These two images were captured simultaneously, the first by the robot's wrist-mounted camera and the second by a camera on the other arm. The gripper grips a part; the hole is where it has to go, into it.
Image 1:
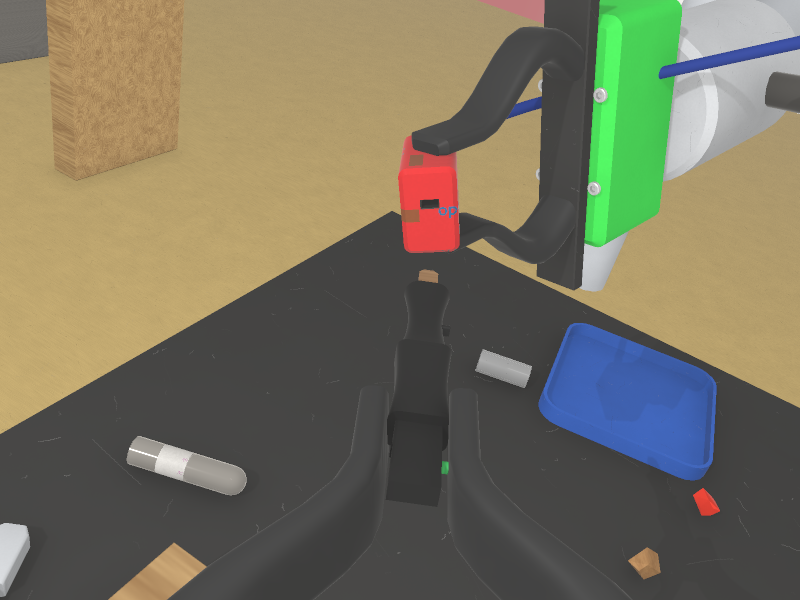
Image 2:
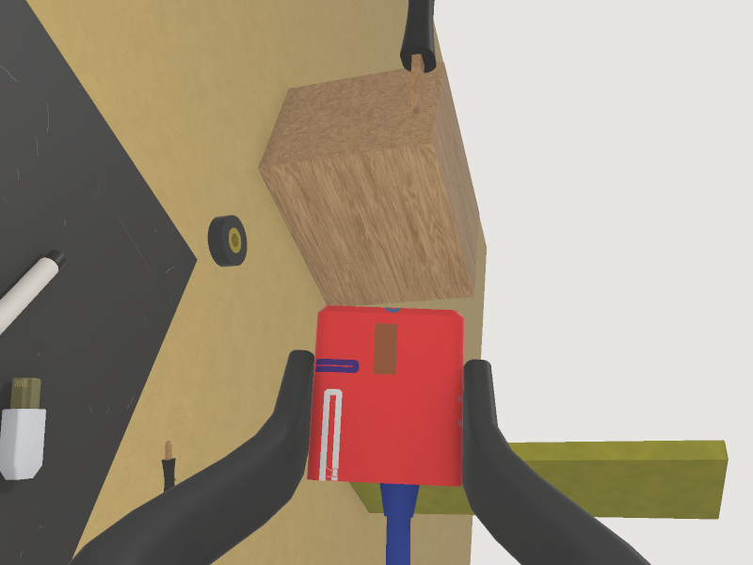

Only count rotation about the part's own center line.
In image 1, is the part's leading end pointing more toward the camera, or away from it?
away
